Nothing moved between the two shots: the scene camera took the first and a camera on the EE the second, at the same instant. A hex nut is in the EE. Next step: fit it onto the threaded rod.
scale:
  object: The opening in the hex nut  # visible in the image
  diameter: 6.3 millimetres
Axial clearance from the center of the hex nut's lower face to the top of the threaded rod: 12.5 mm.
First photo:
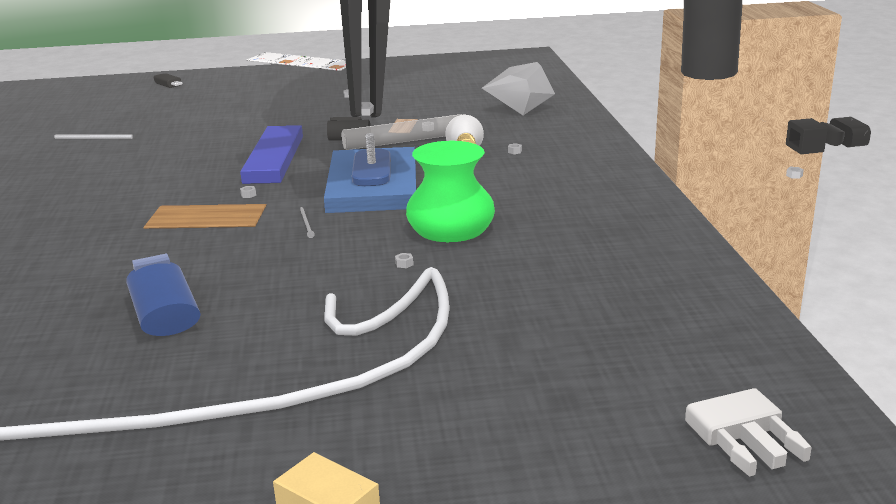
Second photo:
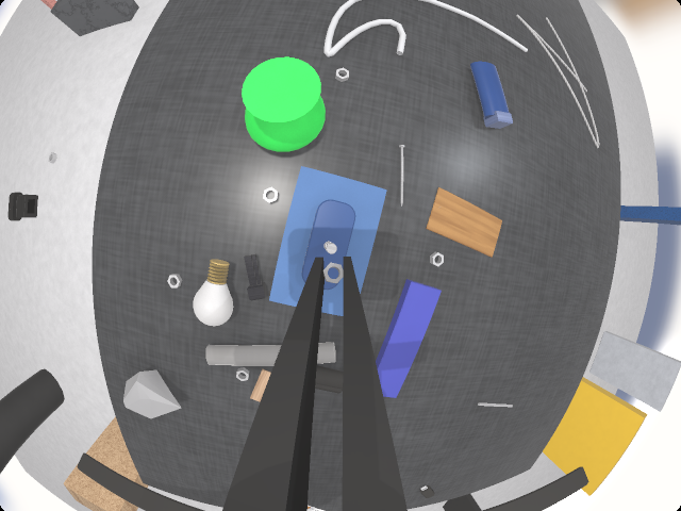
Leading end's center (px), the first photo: (366, 111)
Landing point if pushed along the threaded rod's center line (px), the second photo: (330, 269)
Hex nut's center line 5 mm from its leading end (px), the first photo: (365, 105)
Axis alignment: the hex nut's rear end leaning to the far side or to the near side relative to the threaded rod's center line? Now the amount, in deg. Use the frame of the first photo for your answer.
15° to the near side
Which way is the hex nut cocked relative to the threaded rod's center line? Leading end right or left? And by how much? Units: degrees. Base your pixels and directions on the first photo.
2° left
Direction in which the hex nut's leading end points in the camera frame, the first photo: [-0.03, 0.76, 0.64]
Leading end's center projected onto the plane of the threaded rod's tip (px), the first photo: (367, 129)
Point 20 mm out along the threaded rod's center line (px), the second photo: (336, 252)
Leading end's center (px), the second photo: (332, 273)
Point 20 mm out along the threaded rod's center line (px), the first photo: (367, 106)
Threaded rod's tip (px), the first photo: (369, 134)
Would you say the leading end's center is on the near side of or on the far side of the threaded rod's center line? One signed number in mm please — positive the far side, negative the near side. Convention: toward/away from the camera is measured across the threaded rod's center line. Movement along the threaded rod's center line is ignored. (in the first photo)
11.7
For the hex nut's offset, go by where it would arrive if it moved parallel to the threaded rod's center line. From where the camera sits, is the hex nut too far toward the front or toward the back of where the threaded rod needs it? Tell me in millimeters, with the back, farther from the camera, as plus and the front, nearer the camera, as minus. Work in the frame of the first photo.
+11.7 mm
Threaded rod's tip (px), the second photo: (331, 248)
